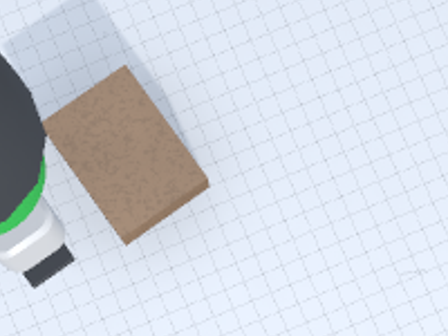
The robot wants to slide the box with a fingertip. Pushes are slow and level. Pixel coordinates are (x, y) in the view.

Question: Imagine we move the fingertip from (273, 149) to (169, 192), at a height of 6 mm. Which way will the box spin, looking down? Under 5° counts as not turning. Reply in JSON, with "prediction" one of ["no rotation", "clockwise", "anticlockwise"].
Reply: {"prediction": "clockwise"}
